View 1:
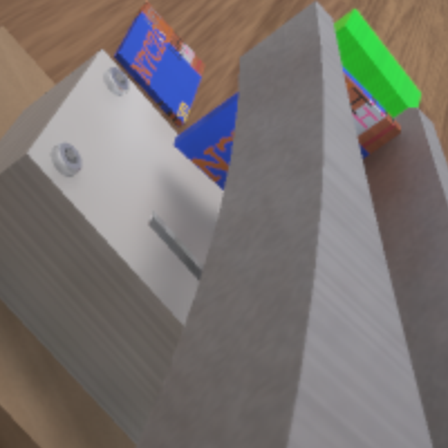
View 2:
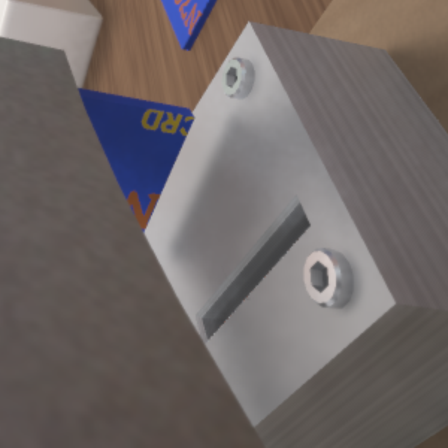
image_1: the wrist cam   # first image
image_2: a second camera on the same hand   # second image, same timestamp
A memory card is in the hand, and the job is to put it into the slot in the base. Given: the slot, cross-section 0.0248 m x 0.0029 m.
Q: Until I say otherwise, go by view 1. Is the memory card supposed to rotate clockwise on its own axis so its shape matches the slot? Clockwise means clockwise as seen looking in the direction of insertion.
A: Yes
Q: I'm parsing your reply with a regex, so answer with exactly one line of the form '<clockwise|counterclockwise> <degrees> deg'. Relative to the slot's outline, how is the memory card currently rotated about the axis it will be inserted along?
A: counterclockwise 12 deg
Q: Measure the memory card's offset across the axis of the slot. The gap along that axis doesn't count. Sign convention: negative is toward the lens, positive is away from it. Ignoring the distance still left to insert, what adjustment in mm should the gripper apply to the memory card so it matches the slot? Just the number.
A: -14
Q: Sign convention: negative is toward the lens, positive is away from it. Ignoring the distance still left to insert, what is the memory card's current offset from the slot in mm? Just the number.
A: 14
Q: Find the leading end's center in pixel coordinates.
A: (218, 183)
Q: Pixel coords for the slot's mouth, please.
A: (201, 274)
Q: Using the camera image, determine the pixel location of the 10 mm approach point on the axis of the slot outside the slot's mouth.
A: (247, 242)
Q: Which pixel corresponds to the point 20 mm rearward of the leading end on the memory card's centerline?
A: (304, 123)
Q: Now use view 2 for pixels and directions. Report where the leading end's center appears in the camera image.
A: (162, 183)
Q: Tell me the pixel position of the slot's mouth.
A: (246, 275)
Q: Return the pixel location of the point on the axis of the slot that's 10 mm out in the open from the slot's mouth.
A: (168, 265)
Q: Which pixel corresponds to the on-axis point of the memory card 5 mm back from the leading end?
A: (129, 177)
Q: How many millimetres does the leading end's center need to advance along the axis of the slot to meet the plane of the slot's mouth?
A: 4 mm
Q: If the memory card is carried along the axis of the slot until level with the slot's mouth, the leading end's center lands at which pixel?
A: (191, 187)
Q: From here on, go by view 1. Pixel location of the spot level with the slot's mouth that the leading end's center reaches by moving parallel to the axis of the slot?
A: (200, 196)
